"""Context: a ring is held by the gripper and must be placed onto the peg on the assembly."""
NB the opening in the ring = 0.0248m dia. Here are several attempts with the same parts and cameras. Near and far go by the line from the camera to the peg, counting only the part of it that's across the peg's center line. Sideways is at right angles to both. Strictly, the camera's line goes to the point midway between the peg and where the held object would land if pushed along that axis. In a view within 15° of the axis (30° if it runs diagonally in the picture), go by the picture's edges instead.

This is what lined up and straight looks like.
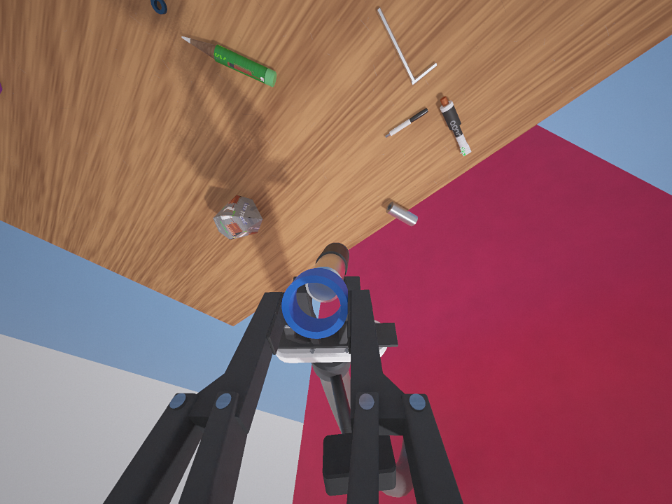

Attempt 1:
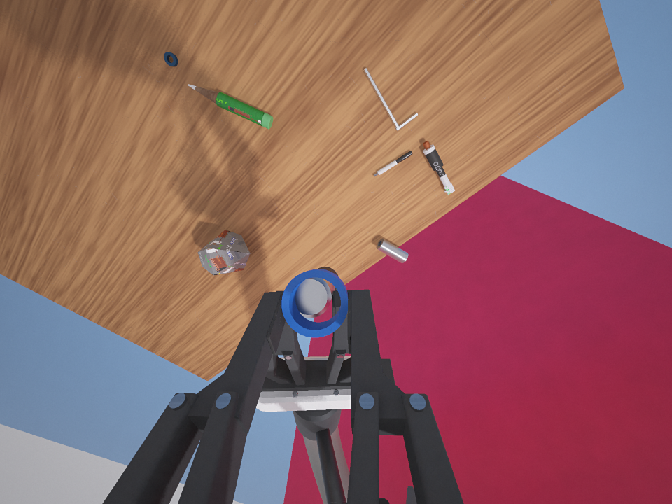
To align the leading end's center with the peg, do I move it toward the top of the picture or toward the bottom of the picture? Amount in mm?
Up, 1 mm
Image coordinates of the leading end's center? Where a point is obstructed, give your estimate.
(318, 298)
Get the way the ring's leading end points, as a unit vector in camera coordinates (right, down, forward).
[0.02, 0.04, 1.00]

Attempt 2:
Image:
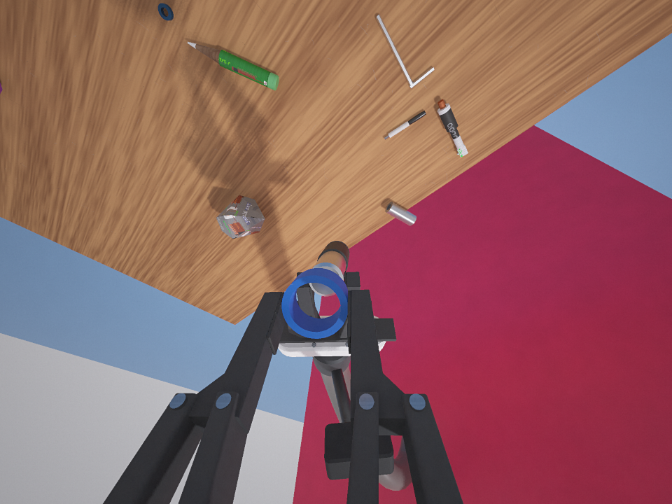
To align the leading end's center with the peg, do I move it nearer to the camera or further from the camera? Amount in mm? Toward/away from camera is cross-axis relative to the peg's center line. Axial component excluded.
0 mm
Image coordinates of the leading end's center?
(319, 296)
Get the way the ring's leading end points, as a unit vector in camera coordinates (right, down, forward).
[0.06, -0.17, 0.98]

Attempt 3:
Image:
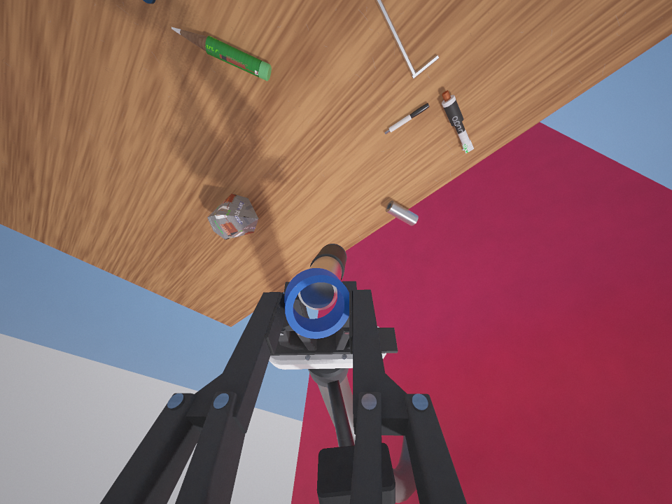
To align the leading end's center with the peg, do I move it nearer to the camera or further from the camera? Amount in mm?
0 mm
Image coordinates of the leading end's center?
(315, 296)
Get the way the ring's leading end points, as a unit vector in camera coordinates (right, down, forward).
[-0.25, -0.16, 0.96]

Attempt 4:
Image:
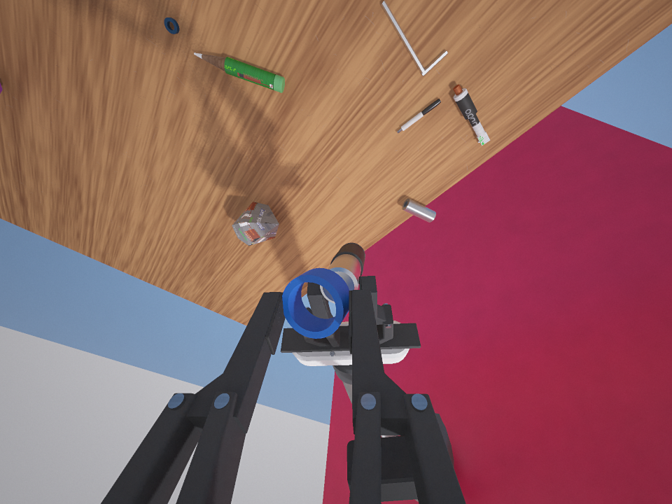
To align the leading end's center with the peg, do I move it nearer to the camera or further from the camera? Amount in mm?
Nearer, 3 mm
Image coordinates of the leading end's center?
(322, 296)
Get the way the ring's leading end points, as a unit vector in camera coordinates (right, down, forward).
[0.29, -0.16, 0.94]
